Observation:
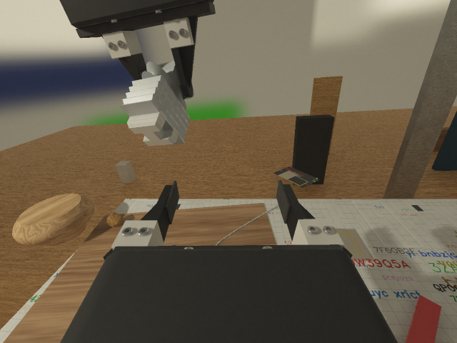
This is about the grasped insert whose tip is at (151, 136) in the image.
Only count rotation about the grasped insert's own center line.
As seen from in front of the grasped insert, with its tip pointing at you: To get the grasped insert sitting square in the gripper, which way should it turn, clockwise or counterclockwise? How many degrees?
7 deg clockwise
